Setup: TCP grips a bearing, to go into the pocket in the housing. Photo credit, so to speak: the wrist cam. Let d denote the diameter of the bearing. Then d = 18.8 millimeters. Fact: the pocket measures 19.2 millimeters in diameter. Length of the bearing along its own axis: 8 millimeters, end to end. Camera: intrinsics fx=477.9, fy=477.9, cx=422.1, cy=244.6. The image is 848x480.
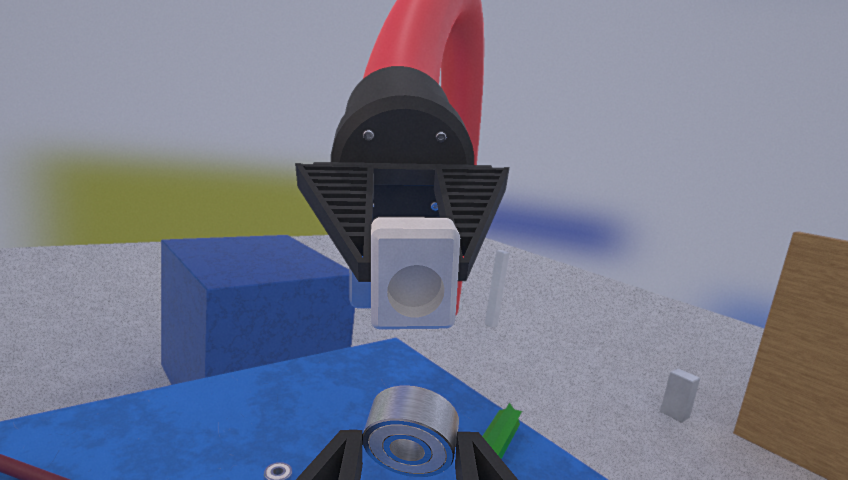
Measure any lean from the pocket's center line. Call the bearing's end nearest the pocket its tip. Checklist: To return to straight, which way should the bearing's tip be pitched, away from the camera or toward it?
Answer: The tip should be pitched 13° away from the camera.
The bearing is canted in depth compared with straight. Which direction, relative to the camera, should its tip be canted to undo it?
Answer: Away from the camera
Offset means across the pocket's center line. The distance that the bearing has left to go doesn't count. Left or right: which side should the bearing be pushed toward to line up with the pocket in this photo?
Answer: right
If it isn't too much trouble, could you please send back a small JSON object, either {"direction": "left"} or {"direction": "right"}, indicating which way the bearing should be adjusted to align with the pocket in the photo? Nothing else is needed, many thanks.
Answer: {"direction": "right"}
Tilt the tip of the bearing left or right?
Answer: Left
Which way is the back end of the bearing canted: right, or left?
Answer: It's canted left.
